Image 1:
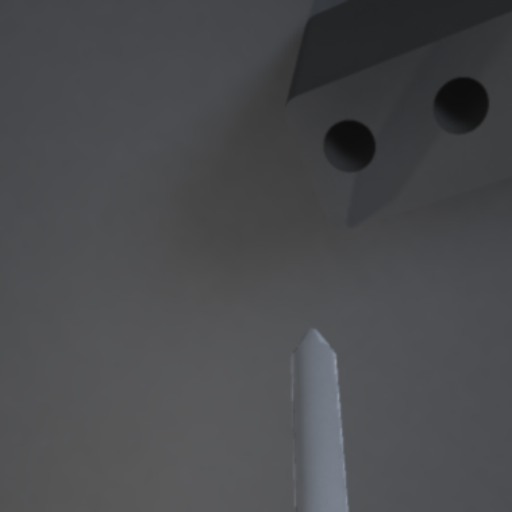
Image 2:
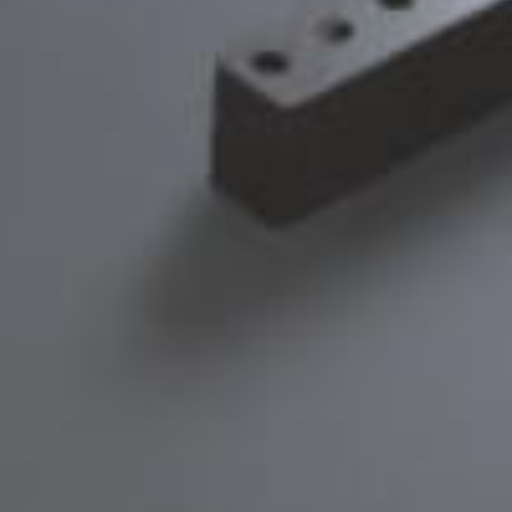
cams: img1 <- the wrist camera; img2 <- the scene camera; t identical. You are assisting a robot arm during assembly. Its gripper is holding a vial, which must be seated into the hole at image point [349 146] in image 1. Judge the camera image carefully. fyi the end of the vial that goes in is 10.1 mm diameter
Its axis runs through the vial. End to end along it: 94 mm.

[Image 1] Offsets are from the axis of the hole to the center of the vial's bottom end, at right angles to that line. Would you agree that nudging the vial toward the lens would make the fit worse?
No

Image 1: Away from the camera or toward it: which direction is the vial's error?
Away from the camera.

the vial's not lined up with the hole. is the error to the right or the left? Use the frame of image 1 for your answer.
to the left

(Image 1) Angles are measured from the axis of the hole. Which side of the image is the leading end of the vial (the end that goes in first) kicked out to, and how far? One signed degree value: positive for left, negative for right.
7°

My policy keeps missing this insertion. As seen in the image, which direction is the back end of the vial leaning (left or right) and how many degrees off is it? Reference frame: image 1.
Right, 7 degrees

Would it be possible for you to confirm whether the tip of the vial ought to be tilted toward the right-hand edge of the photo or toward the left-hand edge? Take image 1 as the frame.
It ought to be tilted toward the right-hand edge.
